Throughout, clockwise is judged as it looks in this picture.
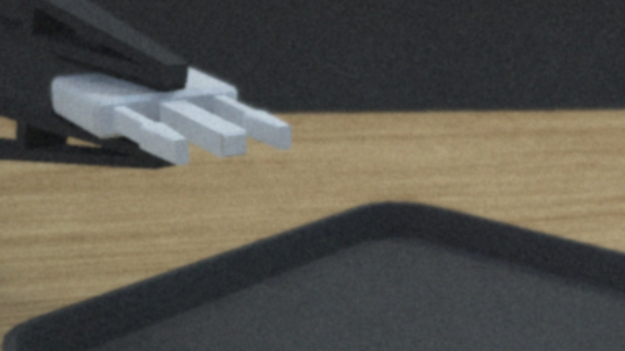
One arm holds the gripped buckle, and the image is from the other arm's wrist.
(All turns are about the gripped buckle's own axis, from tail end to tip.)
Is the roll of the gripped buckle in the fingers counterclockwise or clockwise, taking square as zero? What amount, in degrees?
9 deg counterclockwise
